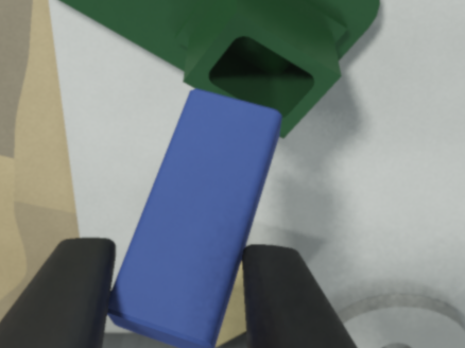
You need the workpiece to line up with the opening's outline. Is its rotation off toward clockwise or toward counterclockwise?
It's off toward counterclockwise.
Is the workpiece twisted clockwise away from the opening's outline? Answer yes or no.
No
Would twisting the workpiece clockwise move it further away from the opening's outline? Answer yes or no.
No
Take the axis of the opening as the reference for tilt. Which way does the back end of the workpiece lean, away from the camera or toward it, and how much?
Away from the camera, 26 degrees.
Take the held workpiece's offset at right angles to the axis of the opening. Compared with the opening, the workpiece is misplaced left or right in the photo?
Left
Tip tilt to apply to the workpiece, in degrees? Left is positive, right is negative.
+17°
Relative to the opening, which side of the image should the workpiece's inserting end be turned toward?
Left
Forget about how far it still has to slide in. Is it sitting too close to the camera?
Yes
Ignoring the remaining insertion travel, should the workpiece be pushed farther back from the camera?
Yes.
